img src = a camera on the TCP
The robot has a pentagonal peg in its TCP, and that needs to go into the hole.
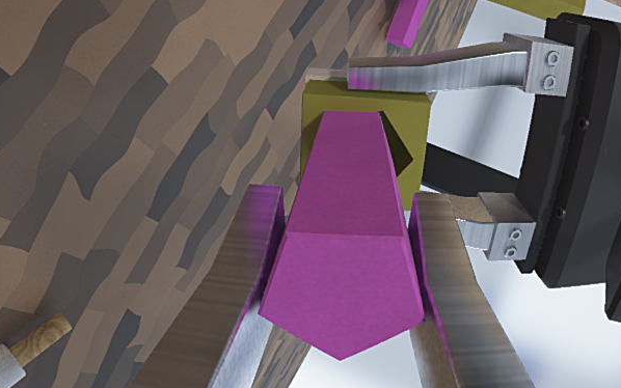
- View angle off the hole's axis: 22 degrees
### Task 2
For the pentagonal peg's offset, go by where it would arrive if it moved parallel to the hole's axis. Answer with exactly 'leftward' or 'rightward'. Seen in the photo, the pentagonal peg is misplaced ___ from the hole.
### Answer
leftward
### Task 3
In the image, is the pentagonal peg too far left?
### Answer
Yes
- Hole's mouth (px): (362, 156)
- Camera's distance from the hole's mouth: 13.8 cm
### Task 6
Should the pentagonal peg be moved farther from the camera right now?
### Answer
Yes
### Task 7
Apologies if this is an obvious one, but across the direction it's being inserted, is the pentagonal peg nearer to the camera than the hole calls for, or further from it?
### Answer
nearer
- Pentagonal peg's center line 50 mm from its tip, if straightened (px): (346, 231)
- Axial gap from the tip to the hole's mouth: 0.8 mm
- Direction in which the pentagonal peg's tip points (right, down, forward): [0.03, -0.27, 0.96]
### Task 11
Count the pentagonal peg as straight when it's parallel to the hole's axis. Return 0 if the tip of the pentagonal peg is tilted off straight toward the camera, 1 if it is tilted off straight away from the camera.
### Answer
1
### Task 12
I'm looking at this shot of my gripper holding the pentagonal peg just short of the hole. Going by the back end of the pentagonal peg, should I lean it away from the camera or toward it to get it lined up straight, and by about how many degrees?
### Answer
Away from the camera, 3°
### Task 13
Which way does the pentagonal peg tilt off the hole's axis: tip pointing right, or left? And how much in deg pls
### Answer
0 degrees
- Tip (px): (350, 146)
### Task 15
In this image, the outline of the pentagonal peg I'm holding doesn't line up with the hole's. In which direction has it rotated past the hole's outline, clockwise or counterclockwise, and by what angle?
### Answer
Clockwise, 16°.
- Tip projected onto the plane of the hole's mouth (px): (350, 145)
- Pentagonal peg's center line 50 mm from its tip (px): (346, 220)
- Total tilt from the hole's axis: 3 degrees
